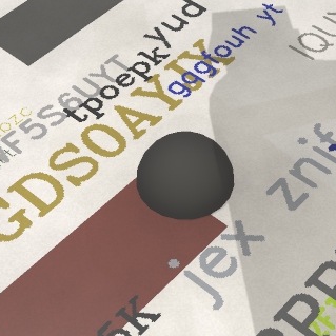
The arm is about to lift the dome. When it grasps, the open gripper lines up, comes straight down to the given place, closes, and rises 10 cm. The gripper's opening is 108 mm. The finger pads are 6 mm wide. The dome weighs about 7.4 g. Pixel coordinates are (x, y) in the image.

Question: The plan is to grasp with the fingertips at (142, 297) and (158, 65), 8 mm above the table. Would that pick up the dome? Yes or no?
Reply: No
